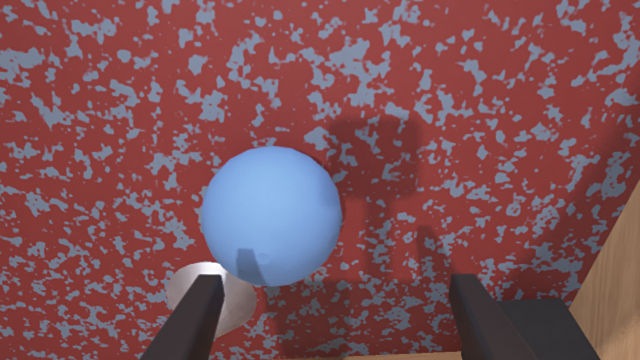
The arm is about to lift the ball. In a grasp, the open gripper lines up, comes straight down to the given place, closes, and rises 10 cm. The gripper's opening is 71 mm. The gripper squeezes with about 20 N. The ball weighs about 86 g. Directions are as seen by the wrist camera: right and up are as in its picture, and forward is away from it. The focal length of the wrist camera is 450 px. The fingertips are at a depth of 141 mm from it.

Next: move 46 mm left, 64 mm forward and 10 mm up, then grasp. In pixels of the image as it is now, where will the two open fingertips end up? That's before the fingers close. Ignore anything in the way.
[154, 231] and [308, 230]

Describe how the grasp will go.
A finger hits the ball on the way in.

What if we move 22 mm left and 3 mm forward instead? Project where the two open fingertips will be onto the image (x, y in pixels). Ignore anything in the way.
[157, 283] and [378, 283]

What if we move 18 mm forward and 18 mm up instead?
[234, 222] and [434, 221]

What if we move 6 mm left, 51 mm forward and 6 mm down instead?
[233, 272] and [399, 271]

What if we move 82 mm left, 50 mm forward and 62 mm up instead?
[57, 114] and [221, 112]

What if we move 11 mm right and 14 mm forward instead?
[263, 275] and [469, 275]

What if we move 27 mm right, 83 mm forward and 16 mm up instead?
[312, 214] and [455, 213]
